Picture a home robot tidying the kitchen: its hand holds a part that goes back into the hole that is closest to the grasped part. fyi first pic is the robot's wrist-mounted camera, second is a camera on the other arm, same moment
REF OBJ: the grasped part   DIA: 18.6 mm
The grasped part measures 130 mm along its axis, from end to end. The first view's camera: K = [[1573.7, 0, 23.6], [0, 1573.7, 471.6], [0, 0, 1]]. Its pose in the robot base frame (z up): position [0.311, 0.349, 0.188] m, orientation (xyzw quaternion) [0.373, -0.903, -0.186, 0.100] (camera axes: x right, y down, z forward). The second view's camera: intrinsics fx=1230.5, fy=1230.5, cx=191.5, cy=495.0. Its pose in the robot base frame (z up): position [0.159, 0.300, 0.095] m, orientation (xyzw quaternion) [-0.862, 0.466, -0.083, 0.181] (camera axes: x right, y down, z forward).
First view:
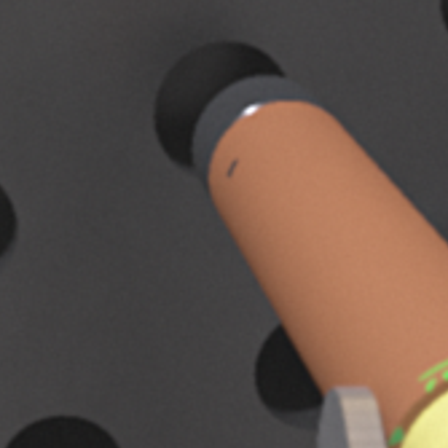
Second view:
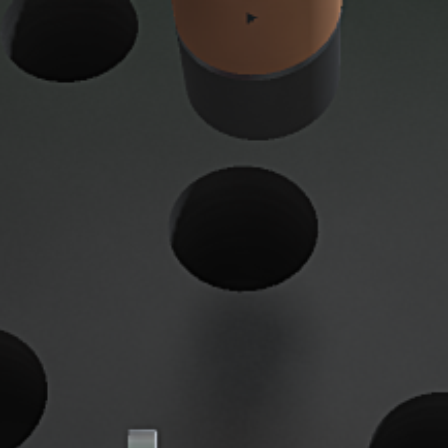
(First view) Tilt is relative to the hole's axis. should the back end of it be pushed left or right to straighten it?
left
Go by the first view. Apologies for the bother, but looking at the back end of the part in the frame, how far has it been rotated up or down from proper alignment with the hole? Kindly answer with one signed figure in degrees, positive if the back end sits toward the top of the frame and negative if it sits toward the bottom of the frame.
-5°
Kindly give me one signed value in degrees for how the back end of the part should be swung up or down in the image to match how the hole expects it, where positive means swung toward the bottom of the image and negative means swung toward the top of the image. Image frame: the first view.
-5°
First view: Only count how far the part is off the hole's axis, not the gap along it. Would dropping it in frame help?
Yes
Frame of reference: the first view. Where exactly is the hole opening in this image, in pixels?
[223, 112]
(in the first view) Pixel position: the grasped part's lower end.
[258, 142]
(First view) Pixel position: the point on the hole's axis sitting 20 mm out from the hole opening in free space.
[245, 141]
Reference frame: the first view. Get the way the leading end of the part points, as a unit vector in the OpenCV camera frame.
[-0.09, -0.49, 0.87]
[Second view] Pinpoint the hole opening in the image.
[243, 227]
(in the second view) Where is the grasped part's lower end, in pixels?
[262, 80]
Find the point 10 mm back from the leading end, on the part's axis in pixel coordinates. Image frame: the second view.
[258, 23]
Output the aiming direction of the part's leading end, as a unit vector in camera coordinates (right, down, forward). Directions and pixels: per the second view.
[0.10, 0.33, 0.94]
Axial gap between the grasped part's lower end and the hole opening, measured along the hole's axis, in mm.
29.6 mm
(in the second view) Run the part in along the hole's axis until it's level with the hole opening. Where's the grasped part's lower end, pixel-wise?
[256, 225]
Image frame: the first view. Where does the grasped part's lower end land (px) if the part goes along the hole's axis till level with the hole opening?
[224, 99]
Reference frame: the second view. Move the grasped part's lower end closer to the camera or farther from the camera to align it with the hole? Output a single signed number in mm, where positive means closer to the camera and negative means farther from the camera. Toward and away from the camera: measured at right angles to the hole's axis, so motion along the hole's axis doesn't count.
0.4
